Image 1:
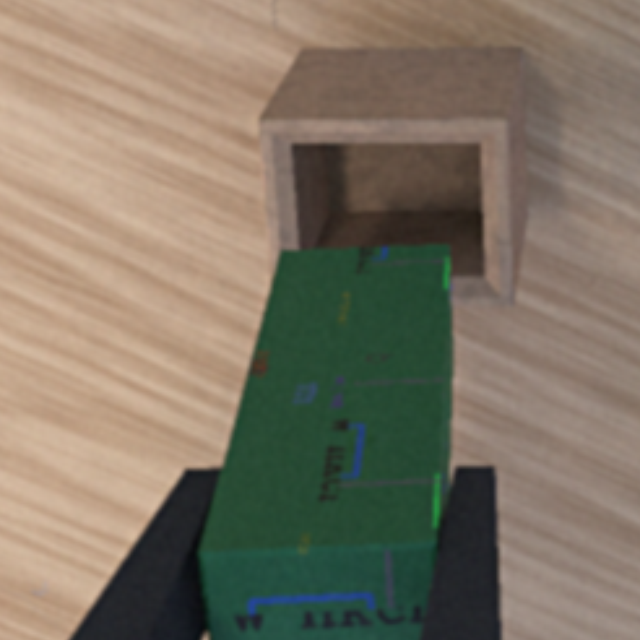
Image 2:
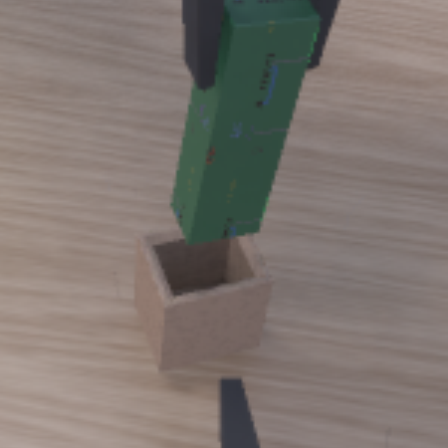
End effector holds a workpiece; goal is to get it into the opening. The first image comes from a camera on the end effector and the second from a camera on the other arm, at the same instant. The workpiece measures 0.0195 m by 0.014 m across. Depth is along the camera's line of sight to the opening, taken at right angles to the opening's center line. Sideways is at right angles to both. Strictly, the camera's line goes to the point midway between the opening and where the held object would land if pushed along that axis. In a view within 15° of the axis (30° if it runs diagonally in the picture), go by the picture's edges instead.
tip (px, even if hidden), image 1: (368, 301)
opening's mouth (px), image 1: (387, 216)
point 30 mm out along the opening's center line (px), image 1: (354, 311)
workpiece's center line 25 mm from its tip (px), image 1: (355, 393)
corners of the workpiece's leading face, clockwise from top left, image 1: (284, 252), (445, 246), (450, 348), (292, 355)
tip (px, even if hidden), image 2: (214, 219)
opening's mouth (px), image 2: (204, 256)
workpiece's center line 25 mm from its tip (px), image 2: (230, 151)
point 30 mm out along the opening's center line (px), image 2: (213, 184)
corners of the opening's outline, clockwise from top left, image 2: (152, 241), (233, 223), (256, 272), (173, 292)
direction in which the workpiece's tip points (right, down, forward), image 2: [-0.15, 0.64, 0.75]
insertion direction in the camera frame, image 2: [-0.08, 0.63, 0.78]
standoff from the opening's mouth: 19.6 mm
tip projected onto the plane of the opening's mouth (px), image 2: (208, 265)
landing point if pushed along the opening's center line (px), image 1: (389, 240)
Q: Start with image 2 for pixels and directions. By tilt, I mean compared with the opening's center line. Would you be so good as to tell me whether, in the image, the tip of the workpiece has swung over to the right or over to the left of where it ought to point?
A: It has swung 4° over to the left.
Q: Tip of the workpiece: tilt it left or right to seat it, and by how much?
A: Right by 4°
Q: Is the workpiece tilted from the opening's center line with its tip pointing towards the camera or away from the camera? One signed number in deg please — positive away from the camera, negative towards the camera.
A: -2
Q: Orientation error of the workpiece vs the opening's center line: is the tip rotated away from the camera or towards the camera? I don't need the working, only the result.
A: towards
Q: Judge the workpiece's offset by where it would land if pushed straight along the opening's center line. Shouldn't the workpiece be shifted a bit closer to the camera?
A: No
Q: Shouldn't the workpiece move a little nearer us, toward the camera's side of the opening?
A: No
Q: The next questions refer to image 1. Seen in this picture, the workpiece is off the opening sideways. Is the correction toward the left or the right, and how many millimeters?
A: Toward the left, 1.1 mm
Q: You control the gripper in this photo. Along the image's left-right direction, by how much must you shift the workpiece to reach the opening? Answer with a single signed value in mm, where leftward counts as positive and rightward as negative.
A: +1.1 mm
